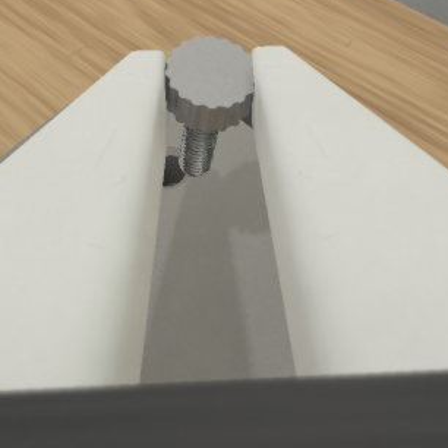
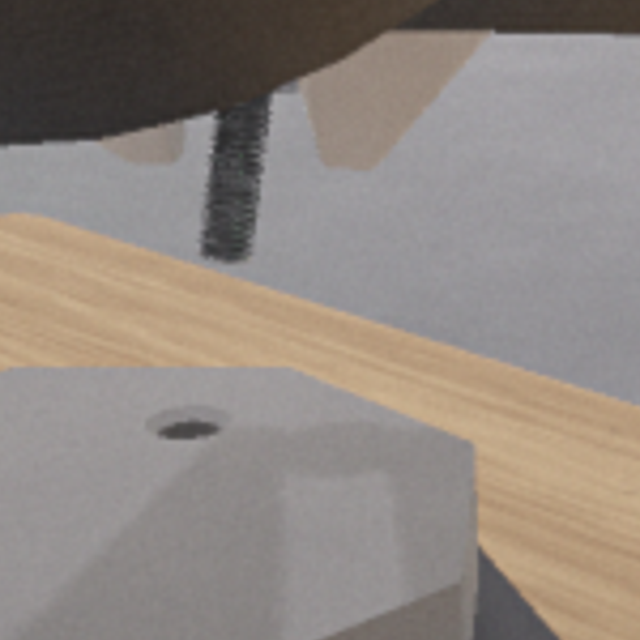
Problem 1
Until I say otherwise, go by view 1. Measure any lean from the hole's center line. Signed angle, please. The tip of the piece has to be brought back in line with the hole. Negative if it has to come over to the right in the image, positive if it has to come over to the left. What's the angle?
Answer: -11°
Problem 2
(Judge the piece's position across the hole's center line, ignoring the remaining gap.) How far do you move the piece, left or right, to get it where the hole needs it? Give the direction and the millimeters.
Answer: 5.1 mm left
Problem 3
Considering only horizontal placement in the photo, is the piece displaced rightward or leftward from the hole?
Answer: It's displaced rightward.
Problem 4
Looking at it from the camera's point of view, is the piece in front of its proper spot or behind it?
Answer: front
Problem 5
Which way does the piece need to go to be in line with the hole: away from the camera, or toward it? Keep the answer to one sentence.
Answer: It needs to go away from the camera.
